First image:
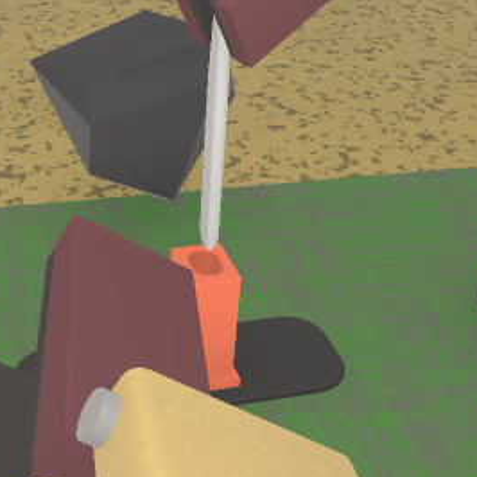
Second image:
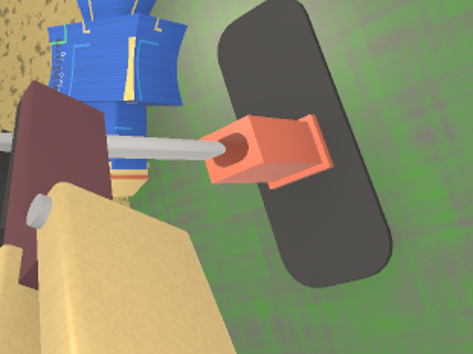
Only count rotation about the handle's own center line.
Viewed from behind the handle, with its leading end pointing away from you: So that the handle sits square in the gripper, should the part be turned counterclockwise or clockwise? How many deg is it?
counterclockwise, 21 degrees
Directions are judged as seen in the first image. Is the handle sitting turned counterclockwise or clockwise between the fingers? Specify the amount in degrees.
clockwise, 21 degrees
